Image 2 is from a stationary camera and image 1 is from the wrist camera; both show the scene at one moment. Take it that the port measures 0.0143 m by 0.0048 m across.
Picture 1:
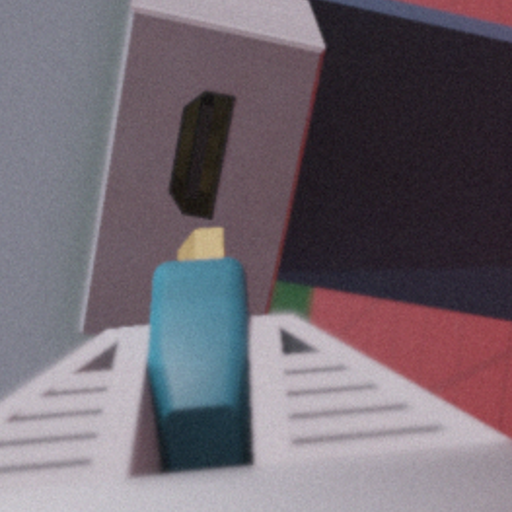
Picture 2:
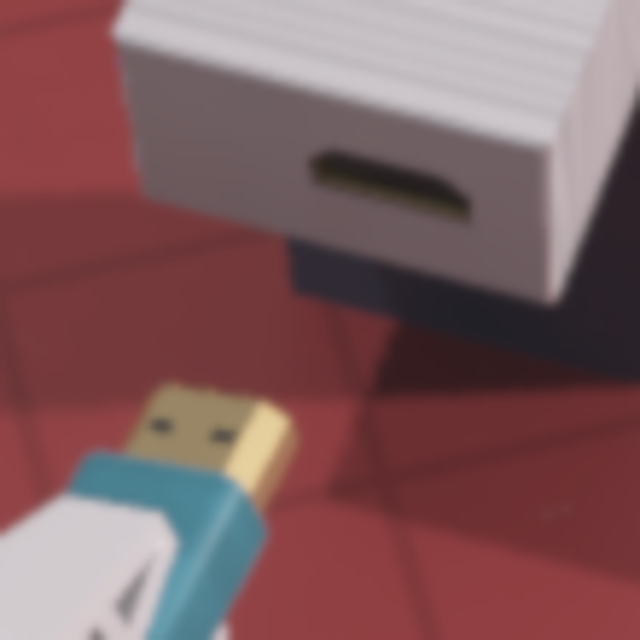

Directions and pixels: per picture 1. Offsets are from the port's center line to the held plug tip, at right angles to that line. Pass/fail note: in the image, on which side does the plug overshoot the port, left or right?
Right

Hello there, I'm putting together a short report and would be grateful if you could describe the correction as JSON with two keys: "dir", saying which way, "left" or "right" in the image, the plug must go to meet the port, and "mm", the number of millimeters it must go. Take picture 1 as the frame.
{"dir": "left", "mm": 0.8}

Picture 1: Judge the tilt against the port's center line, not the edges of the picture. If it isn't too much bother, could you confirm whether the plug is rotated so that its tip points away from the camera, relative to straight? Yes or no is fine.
No

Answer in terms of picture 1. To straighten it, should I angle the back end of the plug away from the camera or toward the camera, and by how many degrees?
Toward the camera, 5 degrees

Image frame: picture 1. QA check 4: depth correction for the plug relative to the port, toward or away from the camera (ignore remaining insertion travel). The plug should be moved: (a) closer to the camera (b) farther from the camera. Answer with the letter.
a

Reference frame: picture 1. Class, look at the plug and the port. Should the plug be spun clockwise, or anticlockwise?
clockwise

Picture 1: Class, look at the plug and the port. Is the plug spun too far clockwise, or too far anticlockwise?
anticlockwise
